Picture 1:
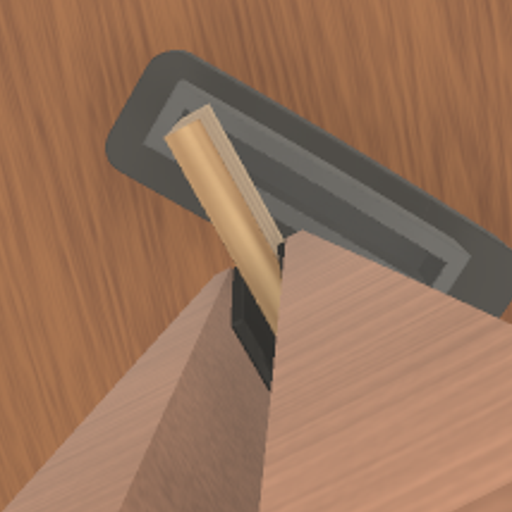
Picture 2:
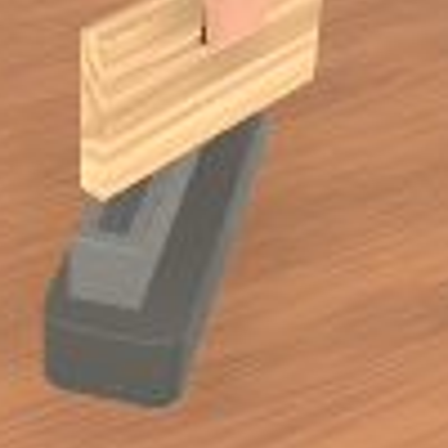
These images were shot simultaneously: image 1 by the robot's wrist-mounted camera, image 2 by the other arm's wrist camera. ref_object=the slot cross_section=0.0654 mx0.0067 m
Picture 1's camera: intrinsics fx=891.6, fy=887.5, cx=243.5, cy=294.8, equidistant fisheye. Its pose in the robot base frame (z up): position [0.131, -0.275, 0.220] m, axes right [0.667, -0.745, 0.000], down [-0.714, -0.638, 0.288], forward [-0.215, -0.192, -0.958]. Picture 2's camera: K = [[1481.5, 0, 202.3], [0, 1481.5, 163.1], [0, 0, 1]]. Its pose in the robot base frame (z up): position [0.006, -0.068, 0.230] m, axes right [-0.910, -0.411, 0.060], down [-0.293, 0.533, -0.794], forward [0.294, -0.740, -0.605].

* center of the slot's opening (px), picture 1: (311, 200)
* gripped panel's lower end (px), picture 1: (272, 250)
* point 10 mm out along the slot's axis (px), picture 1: (315, 209)
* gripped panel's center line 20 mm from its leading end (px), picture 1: (275, 275)
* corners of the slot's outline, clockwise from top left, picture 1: (184, 109), (447, 263), (430, 288), (168, 136)
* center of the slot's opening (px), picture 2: (151, 140)
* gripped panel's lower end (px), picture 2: (203, 130)
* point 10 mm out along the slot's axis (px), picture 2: (152, 103)
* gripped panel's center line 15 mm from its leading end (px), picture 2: (207, 72)
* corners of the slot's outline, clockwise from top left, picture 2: (171, 60), (198, 65), (126, 235), (95, 229)
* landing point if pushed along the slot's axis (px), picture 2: (201, 158)
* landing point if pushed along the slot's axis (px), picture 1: (271, 242)
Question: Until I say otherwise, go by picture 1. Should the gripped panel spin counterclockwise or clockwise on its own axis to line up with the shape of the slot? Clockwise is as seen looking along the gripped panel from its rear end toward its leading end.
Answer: counterclockwise
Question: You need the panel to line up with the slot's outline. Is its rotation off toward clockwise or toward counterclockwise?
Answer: It's off toward clockwise.
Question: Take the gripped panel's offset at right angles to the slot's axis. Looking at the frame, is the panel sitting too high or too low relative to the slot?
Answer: Too low
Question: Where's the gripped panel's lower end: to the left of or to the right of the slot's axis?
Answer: left
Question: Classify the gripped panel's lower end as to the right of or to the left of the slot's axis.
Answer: left
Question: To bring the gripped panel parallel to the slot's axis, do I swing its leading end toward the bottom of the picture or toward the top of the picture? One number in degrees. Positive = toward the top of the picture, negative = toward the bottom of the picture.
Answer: 1
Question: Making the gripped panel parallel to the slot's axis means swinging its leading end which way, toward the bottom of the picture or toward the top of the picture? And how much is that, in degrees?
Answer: 1° up
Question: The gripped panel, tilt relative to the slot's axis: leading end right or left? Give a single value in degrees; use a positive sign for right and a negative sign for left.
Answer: 0
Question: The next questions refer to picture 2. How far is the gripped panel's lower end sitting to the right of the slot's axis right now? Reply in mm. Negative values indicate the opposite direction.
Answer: 11
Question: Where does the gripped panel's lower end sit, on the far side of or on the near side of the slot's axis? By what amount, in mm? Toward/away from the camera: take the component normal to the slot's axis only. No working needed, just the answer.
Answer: 5 mm to the near side
